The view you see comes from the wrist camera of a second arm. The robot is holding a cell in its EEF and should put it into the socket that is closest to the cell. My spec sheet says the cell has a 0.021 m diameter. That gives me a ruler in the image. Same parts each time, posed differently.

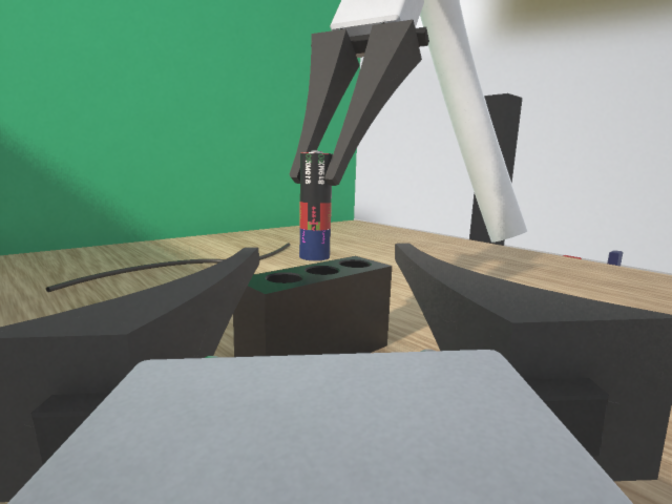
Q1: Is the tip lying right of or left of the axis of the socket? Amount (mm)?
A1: Left, 5.6 mm

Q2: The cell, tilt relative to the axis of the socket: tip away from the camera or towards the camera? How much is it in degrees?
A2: 0°

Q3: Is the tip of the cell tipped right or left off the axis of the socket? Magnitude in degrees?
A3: 0°
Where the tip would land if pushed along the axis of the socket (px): [314, 269]

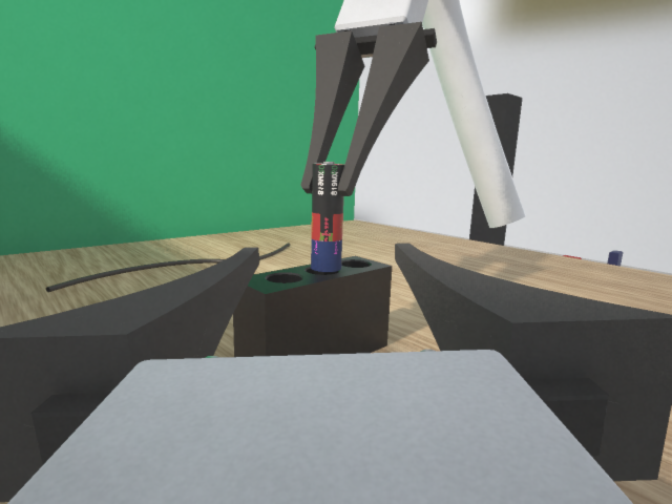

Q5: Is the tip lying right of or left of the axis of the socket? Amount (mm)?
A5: Right, 2.5 mm

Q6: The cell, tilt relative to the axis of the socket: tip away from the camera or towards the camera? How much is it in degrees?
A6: 0°

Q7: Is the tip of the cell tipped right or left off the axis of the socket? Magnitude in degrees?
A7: 0°
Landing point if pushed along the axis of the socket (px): [326, 271]

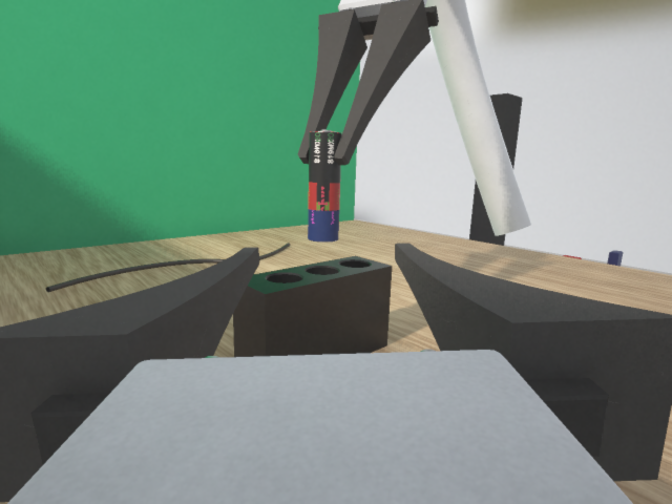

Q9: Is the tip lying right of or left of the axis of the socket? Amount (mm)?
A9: 0.0 mm

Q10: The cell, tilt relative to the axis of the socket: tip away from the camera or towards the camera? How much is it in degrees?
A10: 0°

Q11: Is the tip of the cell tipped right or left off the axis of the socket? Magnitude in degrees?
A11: 0°
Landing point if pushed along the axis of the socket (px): [322, 270]

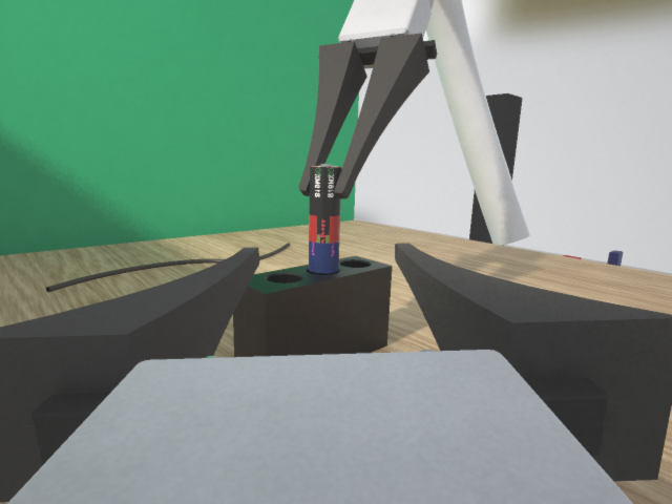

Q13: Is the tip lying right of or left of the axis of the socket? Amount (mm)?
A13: Right, 0.7 mm

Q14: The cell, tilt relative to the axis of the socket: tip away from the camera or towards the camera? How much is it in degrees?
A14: 0°

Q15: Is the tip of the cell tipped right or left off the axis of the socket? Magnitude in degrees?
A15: 0°
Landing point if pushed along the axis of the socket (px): [323, 269]

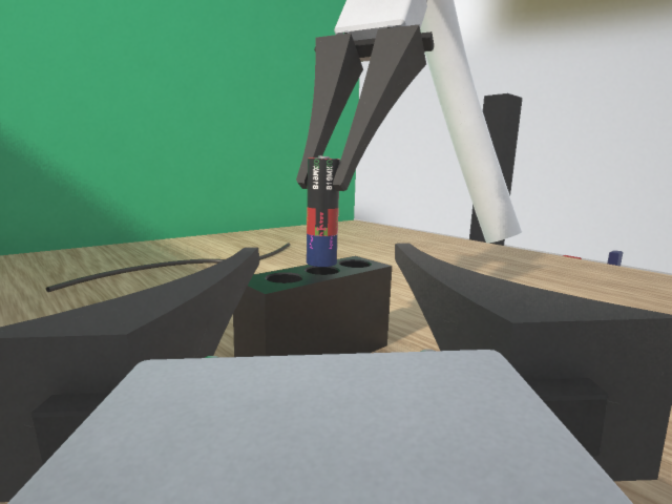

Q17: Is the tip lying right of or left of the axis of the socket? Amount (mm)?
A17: Left, 0.7 mm

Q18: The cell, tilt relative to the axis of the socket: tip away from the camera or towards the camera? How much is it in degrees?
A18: 0°

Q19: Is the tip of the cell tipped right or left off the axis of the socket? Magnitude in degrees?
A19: 0°
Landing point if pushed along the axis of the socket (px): [321, 270]

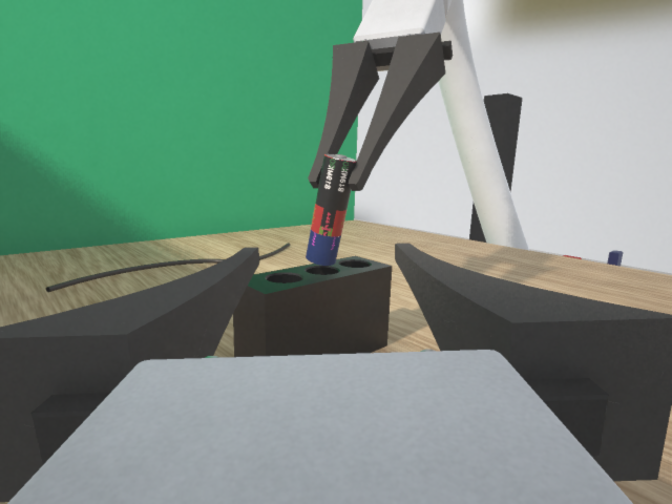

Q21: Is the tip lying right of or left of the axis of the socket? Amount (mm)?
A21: Left, 1.4 mm

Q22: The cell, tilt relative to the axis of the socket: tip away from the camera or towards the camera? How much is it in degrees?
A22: Away, 8°

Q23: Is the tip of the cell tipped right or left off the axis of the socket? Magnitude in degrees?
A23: Left, 9°
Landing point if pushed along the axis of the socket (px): [320, 270]

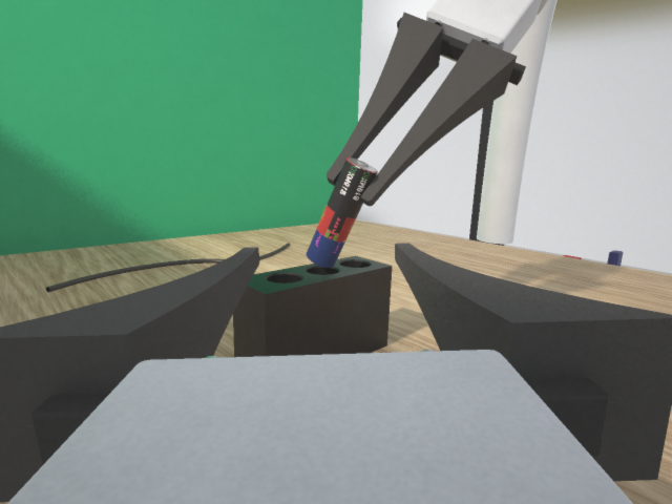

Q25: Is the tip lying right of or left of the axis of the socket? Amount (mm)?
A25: Left, 1.7 mm

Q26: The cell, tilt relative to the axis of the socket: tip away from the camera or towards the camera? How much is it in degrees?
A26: Away, 14°

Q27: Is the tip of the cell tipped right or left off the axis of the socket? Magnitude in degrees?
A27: Left, 20°
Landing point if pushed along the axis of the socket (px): [320, 271]

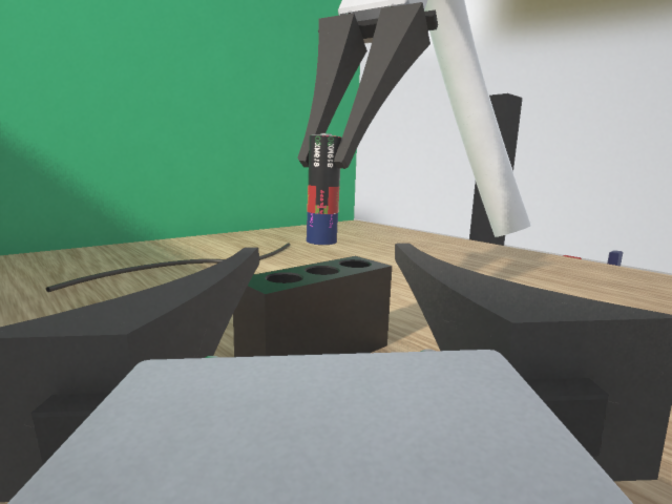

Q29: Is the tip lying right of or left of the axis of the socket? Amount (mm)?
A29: Left, 1.1 mm

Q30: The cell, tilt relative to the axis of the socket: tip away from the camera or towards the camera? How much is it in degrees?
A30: Away, 1°

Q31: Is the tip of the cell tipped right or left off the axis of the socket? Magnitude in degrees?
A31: Left, 1°
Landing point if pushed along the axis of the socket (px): [320, 269]
